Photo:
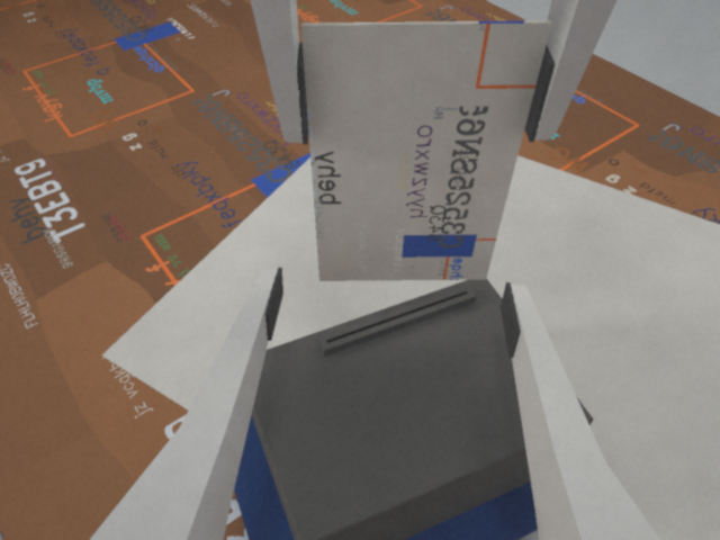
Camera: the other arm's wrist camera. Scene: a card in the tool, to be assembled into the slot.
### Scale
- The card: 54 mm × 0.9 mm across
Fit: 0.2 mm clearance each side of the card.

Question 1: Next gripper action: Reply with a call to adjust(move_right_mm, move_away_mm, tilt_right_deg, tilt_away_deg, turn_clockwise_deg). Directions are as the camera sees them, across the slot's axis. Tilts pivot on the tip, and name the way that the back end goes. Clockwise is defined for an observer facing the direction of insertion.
adjust(0.0, 0.0, 0, 0, -23)
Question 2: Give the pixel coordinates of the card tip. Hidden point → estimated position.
(402, 279)
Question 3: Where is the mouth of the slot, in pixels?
(399, 316)
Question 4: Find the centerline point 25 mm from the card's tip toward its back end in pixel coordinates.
(407, 224)
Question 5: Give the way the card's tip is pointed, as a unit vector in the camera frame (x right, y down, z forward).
[0.01, 0.66, 0.75]
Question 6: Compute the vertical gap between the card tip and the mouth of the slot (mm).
19.8 mm
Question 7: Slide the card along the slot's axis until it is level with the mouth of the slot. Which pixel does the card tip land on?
(399, 316)
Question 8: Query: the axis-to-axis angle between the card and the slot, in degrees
0°
